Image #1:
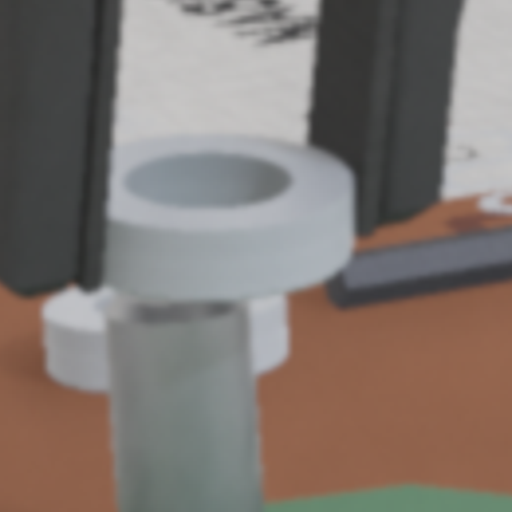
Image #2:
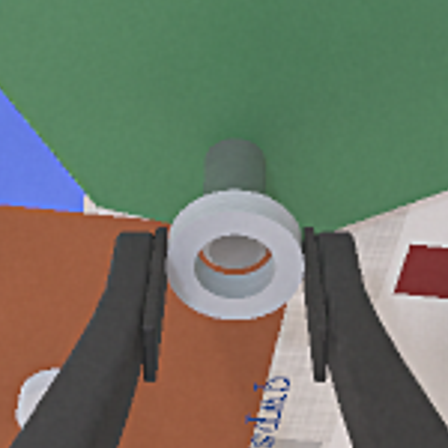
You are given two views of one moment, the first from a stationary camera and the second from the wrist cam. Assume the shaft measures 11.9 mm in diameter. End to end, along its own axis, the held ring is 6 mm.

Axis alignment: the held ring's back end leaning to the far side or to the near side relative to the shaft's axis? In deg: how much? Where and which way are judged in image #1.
near side, 7°
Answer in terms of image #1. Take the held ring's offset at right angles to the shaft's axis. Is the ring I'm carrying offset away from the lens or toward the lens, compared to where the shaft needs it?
It's offset toward the lens.
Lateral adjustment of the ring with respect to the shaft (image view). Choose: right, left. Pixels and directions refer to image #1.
Left
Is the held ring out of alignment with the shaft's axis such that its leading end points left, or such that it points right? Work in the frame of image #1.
left
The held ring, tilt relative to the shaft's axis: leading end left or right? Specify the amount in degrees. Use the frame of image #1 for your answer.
left, 4°
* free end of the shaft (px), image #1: (175, 289)
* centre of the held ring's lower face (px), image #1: (207, 252)
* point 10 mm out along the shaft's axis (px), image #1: (167, 171)
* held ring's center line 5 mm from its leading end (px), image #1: (208, 194)
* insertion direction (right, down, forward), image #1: [0.03, 0.98, 0.19]
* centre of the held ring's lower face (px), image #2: (235, 244)
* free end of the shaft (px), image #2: (234, 251)
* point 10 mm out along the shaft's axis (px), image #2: (234, 294)
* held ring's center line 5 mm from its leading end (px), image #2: (235, 262)
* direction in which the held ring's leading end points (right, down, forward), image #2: [0.01, -0.50, 0.87]
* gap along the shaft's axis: 4 mm
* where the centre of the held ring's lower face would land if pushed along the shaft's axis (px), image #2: (235, 226)
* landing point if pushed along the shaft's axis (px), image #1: (211, 304)
